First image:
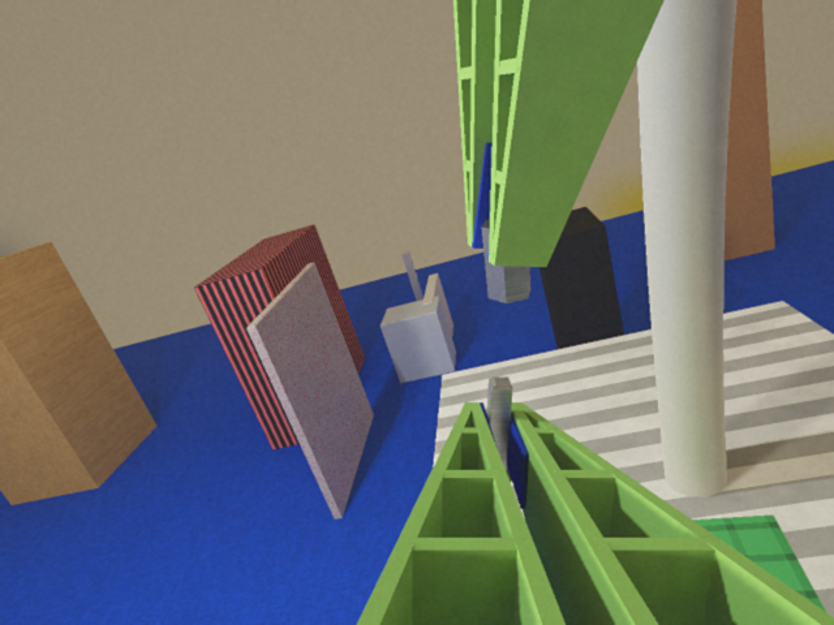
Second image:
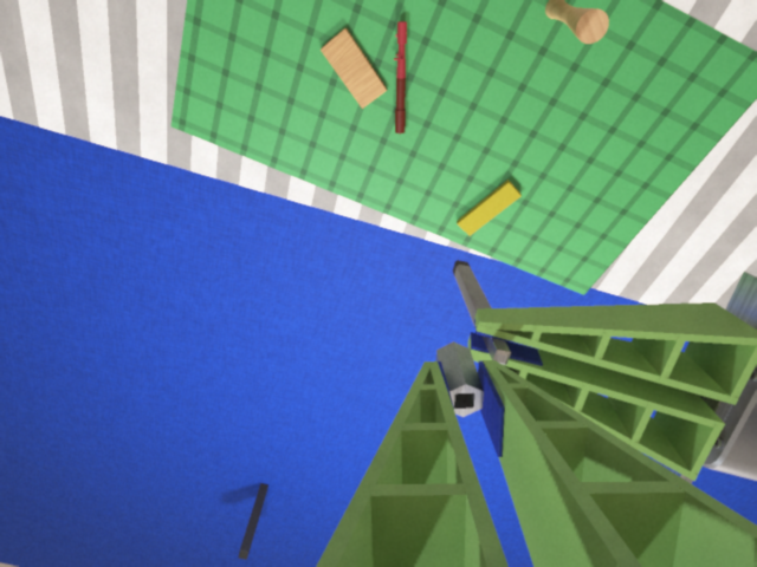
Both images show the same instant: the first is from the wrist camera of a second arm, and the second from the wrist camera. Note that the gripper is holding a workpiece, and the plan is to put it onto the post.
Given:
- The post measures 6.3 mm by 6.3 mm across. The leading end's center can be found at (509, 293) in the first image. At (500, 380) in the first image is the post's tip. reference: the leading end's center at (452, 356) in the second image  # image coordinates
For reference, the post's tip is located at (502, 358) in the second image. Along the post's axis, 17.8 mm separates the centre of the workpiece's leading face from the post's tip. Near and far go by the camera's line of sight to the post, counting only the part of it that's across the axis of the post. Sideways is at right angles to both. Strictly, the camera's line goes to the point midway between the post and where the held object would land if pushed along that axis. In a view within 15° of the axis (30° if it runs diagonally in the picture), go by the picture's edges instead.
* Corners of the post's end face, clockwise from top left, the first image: (490, 375), (508, 375), (511, 384), (493, 384)
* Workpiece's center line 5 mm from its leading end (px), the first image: (508, 279)
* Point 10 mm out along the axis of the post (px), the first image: (502, 349)
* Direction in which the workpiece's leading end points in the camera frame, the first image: [0.15, 0.88, 0.44]
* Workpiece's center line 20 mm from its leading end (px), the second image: (462, 392)
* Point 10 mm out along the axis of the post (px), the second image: (507, 371)
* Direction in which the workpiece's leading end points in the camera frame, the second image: [-0.03, -0.48, 0.88]
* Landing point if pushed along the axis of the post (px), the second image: (447, 336)
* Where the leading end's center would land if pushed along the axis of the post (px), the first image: (506, 343)
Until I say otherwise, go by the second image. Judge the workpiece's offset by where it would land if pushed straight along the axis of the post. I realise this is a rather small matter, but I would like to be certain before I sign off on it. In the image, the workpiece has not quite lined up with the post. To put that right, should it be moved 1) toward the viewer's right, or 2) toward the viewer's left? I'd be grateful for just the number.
1
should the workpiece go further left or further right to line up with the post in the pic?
further right
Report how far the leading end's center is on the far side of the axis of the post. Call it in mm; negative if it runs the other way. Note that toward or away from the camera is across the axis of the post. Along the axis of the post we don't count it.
-18.3
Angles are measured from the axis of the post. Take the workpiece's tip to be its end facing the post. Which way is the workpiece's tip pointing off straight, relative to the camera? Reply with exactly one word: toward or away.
toward
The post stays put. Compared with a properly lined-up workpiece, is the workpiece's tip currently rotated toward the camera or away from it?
The tip is rotated 10° toward the camera.
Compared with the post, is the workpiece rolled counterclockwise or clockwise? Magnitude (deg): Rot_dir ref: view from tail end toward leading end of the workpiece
Counterclockwise, 12 degrees
